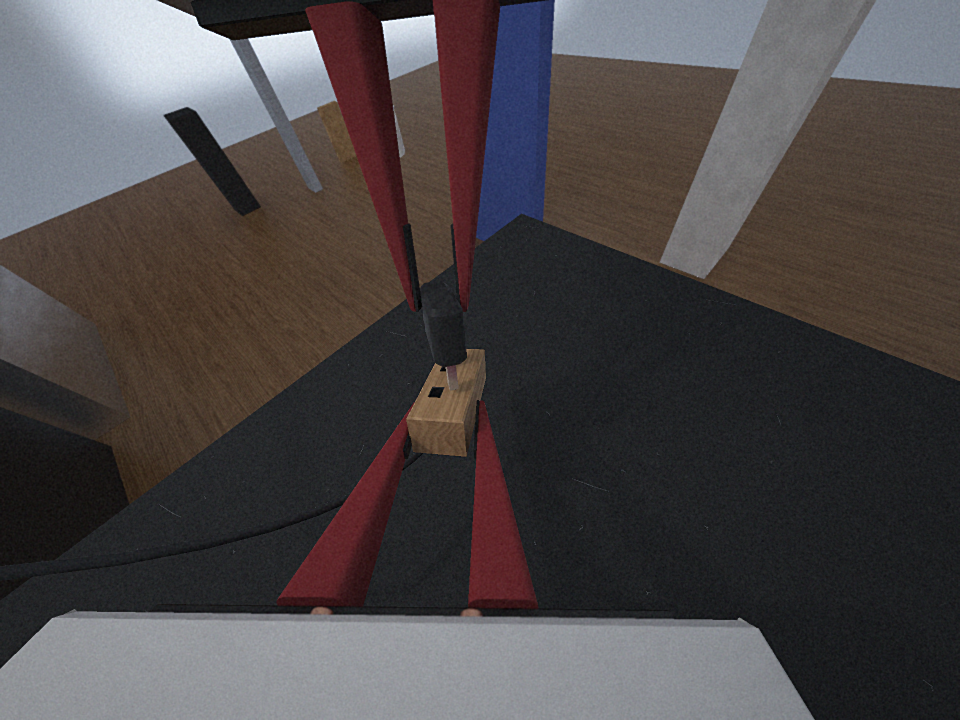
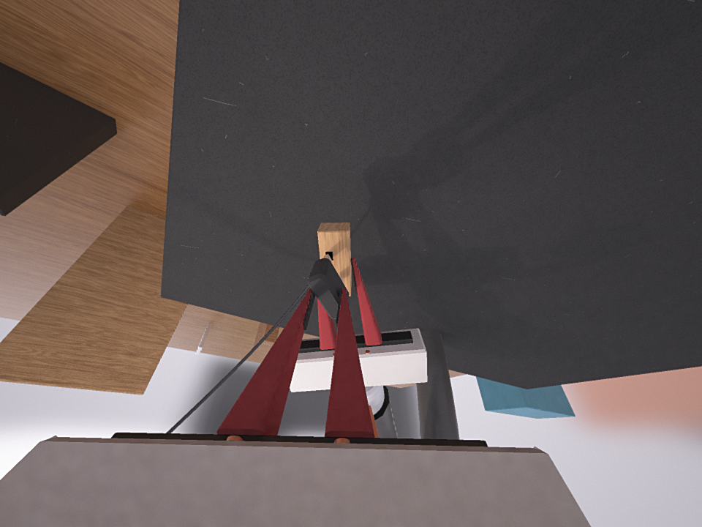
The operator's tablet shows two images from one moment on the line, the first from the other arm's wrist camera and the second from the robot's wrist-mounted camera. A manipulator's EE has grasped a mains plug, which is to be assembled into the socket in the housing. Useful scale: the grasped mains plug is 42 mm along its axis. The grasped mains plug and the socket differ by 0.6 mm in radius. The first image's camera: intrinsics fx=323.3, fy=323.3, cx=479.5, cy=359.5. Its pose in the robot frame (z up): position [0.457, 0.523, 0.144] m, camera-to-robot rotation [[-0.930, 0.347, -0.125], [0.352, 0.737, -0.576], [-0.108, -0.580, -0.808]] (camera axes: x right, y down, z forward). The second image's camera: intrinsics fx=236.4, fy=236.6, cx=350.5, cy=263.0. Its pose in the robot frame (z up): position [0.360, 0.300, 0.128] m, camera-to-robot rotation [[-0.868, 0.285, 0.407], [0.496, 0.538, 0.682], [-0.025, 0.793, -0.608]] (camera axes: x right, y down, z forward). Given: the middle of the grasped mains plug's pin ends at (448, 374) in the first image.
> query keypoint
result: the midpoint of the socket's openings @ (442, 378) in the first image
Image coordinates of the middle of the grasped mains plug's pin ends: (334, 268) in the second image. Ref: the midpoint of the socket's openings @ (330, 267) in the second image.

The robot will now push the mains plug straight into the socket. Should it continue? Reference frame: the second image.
No. Roll the mains plug 24 degrees clockwise, as seen from its tail end. Move the mains plug 3 mm to the left and 2 mm further from the camera. Then guide it straight in.

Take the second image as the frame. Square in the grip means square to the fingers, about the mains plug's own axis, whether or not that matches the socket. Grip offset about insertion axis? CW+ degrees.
-24°

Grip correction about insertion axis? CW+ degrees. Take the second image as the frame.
+24°
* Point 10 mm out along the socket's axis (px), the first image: (439, 361)
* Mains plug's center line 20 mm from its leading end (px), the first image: (444, 338)
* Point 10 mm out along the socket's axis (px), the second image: (328, 273)
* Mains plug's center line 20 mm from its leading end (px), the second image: (331, 281)
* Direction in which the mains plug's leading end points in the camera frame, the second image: [0.05, -0.49, 0.87]
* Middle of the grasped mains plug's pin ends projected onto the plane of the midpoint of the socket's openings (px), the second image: (334, 266)
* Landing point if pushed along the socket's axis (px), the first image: (449, 378)

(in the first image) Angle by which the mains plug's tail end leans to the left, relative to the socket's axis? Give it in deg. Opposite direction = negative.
1

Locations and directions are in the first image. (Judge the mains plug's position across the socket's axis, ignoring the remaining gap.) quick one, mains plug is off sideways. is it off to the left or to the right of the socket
to the right

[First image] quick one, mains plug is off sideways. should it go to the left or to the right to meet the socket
to the left
